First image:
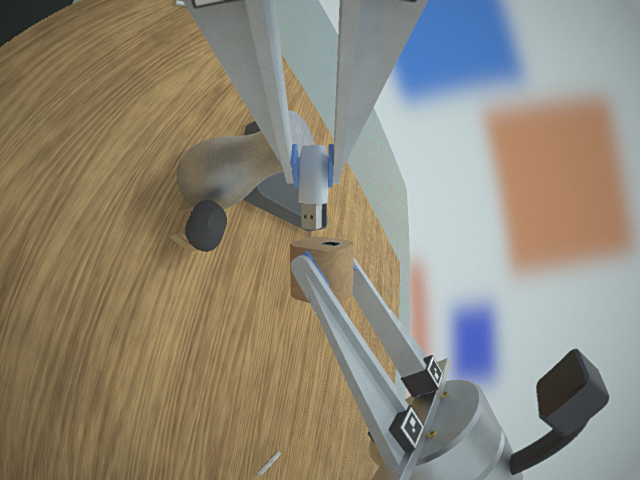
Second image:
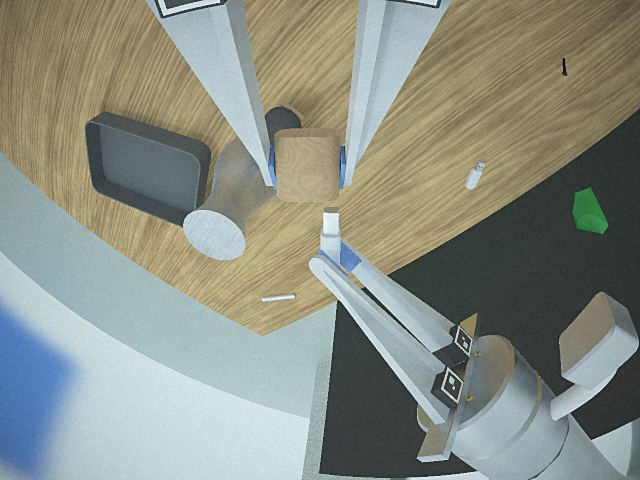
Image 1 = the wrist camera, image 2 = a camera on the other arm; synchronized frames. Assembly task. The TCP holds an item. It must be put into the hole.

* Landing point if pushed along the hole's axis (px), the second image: (331, 191)
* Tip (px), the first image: (312, 227)
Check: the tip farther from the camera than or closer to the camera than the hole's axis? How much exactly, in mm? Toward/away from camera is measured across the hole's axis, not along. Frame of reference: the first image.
8.7 mm closer
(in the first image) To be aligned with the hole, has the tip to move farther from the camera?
Yes
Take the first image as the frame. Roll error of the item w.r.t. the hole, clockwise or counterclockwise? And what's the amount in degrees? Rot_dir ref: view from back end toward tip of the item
2° counterclockwise
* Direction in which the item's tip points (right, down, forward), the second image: [0.00, -0.87, -0.49]
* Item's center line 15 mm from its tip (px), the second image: (330, 236)
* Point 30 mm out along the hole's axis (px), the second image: (306, 249)
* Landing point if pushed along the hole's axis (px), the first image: (312, 247)
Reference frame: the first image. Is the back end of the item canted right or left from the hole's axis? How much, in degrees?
0°
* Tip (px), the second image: (331, 209)
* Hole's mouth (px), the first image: (331, 243)
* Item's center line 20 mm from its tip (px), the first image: (313, 185)
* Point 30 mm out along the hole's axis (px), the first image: (332, 185)
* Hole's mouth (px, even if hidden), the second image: (305, 193)
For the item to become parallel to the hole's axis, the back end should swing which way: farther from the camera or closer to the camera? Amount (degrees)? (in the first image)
0°
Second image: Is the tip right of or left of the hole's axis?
Right
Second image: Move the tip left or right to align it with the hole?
Left
